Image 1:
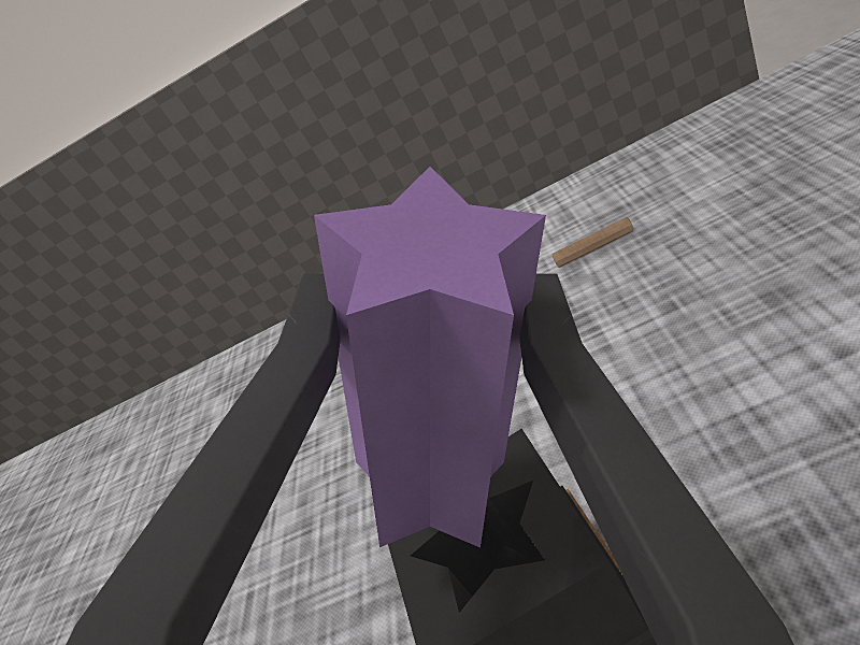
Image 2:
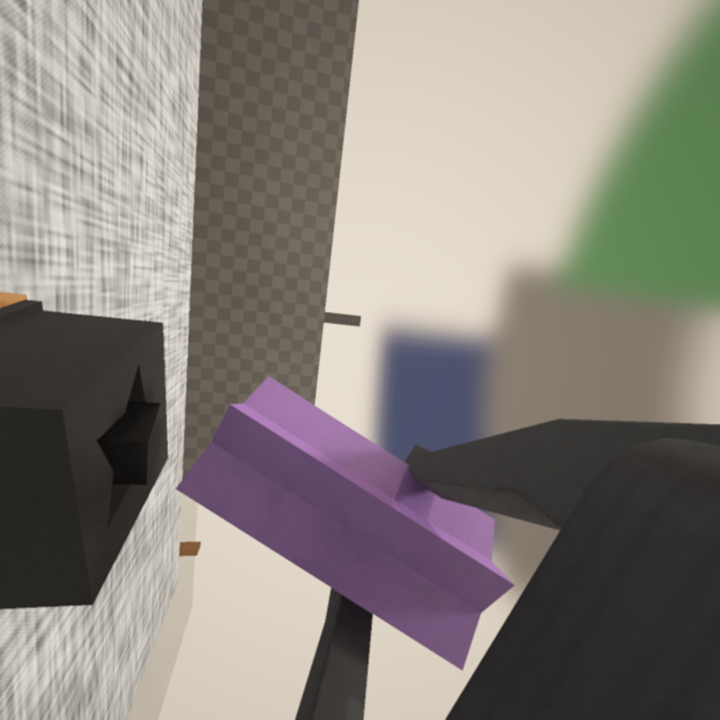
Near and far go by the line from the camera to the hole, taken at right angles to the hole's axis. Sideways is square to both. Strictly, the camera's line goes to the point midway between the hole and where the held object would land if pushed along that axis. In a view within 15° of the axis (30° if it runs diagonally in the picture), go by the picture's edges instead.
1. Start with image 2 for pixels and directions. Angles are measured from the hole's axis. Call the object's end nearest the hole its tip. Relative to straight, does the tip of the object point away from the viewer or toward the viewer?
away

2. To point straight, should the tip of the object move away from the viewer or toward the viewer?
toward

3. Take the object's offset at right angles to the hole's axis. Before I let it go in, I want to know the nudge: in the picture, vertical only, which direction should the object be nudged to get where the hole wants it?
Down

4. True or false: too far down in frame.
False

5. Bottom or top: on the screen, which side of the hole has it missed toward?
top

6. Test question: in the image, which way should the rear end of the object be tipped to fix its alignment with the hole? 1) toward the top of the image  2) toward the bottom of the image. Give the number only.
1

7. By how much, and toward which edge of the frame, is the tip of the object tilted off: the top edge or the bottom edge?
29° toward the top edge
